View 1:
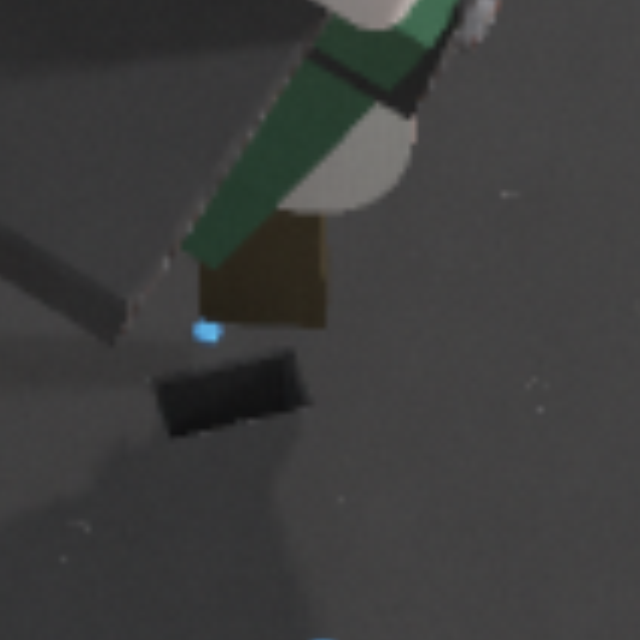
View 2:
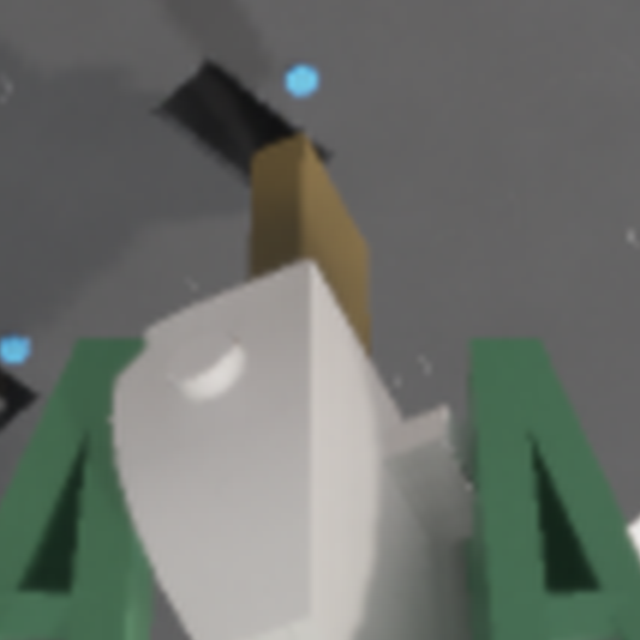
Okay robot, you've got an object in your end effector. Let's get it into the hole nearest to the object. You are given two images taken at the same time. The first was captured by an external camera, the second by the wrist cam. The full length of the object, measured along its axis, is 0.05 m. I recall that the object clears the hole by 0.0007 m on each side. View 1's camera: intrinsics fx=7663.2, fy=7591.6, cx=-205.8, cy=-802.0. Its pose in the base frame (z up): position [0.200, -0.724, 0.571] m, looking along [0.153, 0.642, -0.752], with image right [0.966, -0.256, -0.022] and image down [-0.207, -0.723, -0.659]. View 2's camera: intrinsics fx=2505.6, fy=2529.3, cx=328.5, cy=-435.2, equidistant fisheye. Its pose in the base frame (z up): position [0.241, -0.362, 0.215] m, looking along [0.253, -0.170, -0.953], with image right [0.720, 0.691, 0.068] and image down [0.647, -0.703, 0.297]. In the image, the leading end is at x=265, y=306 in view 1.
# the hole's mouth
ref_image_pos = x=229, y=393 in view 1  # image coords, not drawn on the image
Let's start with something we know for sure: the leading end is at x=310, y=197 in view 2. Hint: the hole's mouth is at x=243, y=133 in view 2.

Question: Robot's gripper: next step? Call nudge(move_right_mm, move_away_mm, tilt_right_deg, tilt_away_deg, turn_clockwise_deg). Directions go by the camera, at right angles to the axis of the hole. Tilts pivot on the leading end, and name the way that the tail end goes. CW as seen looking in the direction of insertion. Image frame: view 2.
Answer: nudge(-4.0, -1.0, 3, 1, -21)
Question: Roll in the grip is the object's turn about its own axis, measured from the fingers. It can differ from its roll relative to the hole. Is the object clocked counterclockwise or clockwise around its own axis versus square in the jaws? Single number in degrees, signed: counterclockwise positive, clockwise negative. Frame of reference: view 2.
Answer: 25.7
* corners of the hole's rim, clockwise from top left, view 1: x=152, y=382, x=287, y=350, x=306, y=403, x=170, y=435
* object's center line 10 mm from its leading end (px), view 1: x=262, y=238
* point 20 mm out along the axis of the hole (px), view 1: x=234, y=249
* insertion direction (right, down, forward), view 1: [0.02, 0.66, 0.75]
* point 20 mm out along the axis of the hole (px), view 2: x=255, y=298
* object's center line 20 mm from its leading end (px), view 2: x=310, y=370
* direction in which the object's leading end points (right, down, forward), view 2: [-0.01, -0.28, 0.96]
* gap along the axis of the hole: 7 mm
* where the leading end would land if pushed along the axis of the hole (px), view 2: x=303, y=140
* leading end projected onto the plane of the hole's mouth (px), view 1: x=262, y=358
